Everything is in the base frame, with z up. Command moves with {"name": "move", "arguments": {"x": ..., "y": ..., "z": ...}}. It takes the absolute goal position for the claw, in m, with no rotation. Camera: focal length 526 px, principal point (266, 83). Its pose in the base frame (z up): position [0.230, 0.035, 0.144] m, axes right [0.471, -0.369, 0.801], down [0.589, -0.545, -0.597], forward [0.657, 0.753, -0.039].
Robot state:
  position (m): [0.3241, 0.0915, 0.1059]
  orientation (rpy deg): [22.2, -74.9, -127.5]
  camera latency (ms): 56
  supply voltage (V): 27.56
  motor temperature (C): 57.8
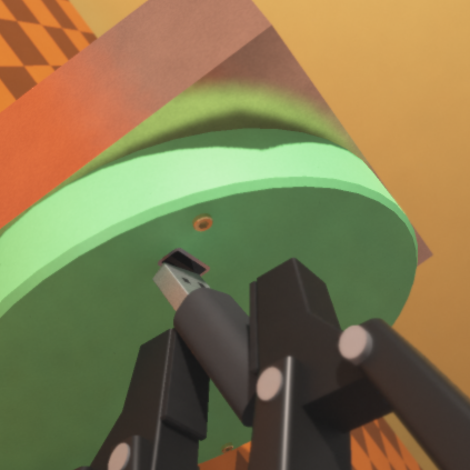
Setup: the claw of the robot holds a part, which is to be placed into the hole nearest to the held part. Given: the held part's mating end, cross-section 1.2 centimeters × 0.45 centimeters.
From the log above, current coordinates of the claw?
[0.3241, 0.0915, 0.1059]
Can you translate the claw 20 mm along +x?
{"name": "move", "arguments": {"x": 0.3441, "y": 0.0915, "z": 0.1059}}
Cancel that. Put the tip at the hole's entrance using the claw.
{"name": "move", "arguments": {"x": 0.3270, "y": 0.0948, "z": 0.1072}}
